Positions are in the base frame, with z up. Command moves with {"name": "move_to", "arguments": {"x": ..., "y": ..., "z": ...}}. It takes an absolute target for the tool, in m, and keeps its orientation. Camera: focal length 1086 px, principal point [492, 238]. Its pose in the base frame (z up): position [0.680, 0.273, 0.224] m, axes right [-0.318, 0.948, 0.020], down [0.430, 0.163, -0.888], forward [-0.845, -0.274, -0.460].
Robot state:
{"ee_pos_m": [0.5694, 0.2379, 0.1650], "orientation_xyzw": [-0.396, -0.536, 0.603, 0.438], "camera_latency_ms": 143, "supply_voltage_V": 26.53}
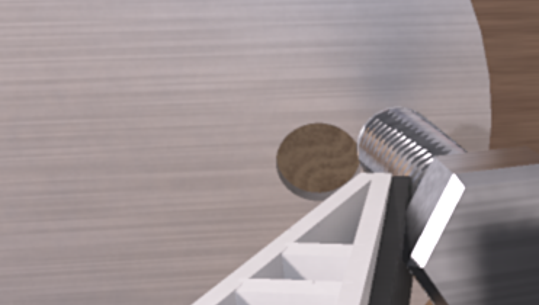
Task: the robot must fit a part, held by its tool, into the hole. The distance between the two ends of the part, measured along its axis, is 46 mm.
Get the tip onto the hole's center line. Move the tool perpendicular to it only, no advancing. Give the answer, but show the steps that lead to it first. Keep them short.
Now at [0.5694, 0.2379, 0.1650]
Move by [0.0051, -0.0097, -0.0072]
x: 0.5694 + 0.0051 = 0.5745
y: 0.2379 - 0.0097 = 0.2282
z: 0.1650 - 0.0072 = 0.1578
Answer: {"name": "move_to", "arguments": {"x": 0.5745, "y": 0.2282, "z": 0.1578}}
